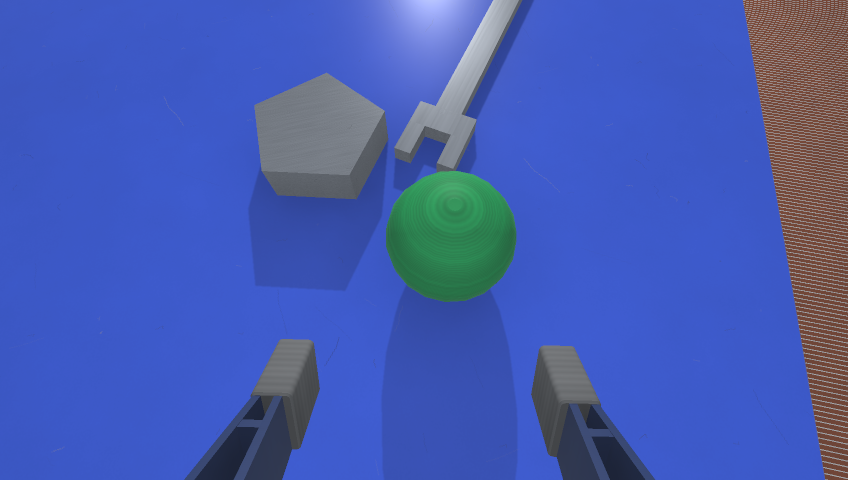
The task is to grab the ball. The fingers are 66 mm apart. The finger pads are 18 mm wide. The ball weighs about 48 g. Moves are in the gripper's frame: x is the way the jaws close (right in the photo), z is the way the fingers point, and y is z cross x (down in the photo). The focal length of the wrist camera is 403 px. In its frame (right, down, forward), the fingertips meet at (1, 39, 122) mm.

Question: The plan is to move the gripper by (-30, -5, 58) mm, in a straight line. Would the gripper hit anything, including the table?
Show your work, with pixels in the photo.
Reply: Path of the gripper's tip: (425, 368) to (358, 261)
Height above the table: 51 mm to 18 mm
After 38 mm, a finger hits the ball at (472, 277).
Answer: Yes

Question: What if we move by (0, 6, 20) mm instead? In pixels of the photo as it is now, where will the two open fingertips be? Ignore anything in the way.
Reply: (333, 338) and (519, 342)

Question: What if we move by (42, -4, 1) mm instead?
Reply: (454, 357) and (674, 362)

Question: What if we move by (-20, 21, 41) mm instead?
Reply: (300, 334) and (457, 338)

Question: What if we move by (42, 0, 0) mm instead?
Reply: (456, 369) and (675, 374)

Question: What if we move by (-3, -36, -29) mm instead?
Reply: (244, 334) and (575, 342)

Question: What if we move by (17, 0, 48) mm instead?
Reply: (388, 283) and (549, 287)

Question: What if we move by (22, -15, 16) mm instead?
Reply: (393, 296) and (599, 301)

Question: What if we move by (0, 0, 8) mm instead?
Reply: (323, 347) and (529, 353)
